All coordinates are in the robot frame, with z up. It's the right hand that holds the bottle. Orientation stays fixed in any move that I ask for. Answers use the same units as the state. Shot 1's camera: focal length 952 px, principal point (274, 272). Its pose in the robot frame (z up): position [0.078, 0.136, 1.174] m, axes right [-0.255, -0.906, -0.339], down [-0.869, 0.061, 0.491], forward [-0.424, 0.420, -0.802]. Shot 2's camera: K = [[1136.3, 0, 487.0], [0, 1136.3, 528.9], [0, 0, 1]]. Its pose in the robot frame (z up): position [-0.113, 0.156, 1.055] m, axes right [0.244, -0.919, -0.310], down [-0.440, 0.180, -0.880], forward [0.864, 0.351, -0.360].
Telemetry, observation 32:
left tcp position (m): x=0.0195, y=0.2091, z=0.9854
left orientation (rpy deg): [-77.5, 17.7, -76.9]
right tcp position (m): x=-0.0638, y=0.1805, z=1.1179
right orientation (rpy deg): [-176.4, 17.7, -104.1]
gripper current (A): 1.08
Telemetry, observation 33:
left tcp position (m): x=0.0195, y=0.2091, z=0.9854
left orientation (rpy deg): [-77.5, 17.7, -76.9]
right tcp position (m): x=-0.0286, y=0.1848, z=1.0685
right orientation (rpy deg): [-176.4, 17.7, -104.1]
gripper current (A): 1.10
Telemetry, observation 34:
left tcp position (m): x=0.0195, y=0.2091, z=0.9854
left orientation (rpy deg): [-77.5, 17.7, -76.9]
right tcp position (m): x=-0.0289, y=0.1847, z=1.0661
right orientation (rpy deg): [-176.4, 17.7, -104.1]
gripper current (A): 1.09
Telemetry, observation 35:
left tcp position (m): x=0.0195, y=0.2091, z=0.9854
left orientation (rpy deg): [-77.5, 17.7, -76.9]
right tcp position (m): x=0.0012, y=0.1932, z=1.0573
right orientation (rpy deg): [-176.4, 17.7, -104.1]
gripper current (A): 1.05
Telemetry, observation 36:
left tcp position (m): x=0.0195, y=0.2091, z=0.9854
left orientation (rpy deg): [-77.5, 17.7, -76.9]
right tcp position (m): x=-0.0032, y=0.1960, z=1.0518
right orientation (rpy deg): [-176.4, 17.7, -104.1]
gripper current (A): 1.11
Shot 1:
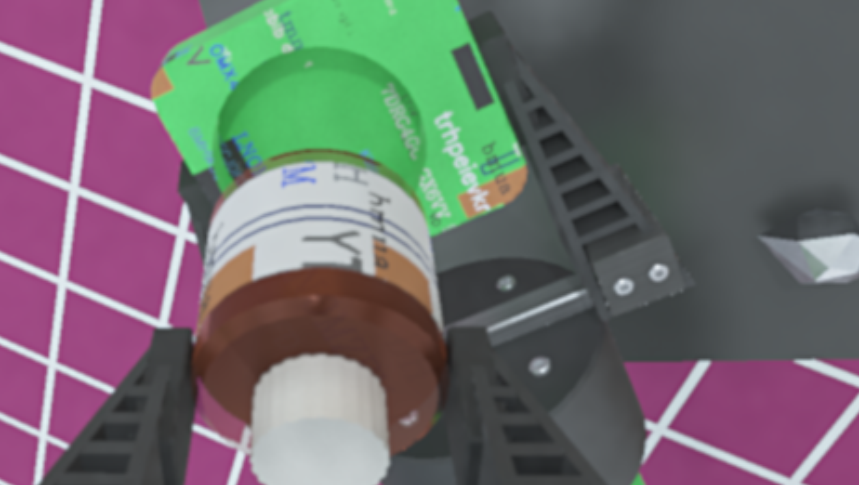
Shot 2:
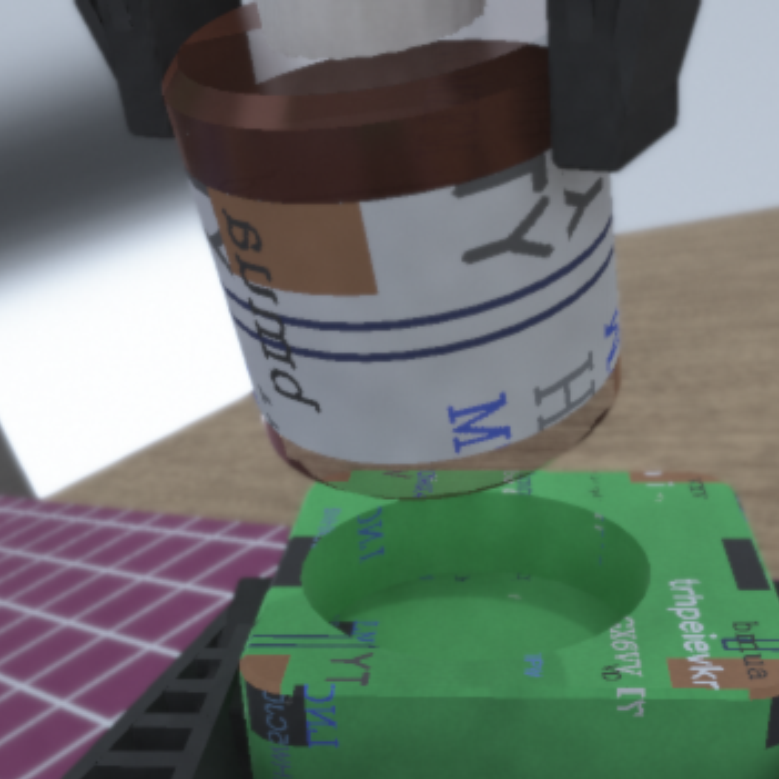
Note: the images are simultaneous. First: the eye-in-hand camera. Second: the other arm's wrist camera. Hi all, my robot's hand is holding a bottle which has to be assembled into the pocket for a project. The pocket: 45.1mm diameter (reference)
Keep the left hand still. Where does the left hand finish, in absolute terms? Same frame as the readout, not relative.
x=0.0195, y=0.2091, z=0.9854
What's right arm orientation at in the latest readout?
[-176.4, 17.7, -104.1]
